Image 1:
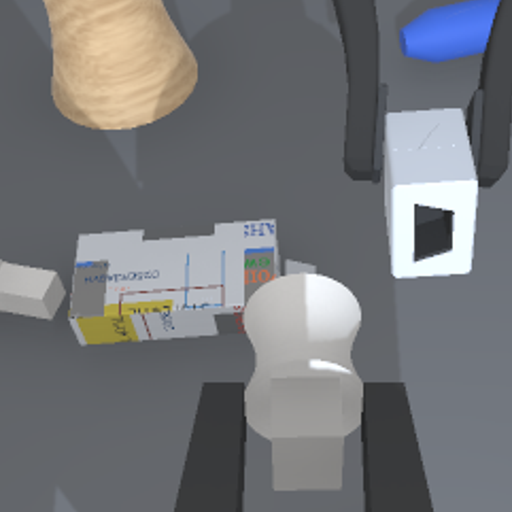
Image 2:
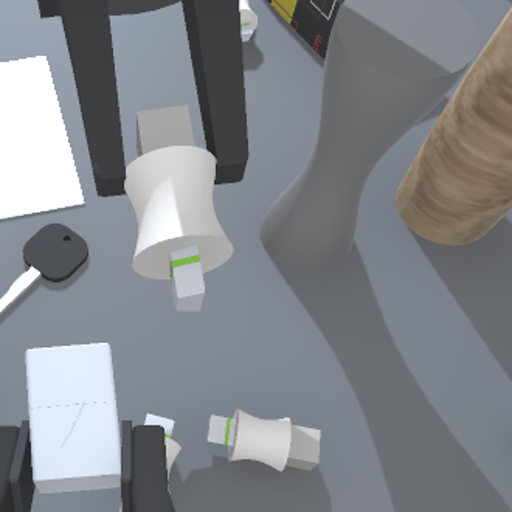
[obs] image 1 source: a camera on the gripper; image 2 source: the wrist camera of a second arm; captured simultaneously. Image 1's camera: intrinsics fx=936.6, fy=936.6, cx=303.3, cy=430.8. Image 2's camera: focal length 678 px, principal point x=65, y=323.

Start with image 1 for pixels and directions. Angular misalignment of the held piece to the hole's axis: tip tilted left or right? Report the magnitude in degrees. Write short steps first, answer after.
Tip at x=300, y=282
30 mm back along its center line: x=305, y=402
If it were straight, that would be at x=302, y=403
The difference has a component of 2.6 px right
At about 5.96 px/mm, that's 2.6 / 5.96 = 0.4 mm
Its back end leans asin(0.4 / 30) = 1° that way, so its tip points left
=> Left, 1°
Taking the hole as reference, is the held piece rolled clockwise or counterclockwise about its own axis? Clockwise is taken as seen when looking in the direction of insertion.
Clockwise
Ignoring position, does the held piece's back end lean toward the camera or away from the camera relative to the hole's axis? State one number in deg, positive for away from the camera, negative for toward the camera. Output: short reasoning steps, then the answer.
If it were straight, the held piece would be seen about 42° from end-on
It's seen about 41° from end-on
Its back end leans 42 - 41 = 1° toward the camera, so its tip points away from the camera
=> -1
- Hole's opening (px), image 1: x=433, y=232
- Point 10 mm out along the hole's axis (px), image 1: x=438, y=267
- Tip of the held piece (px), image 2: x=189, y=303
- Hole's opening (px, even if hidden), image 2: x=68, y=362
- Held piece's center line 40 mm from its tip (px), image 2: x=162, y=138
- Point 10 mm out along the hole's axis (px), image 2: x=65, y=315
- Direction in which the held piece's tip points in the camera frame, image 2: [0.09, 0.94, -0.33]
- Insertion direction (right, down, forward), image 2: [0.08, 0.94, -0.34]
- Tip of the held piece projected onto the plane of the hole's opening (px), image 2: x=197, y=352
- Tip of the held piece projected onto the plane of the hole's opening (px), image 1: x=300, y=244
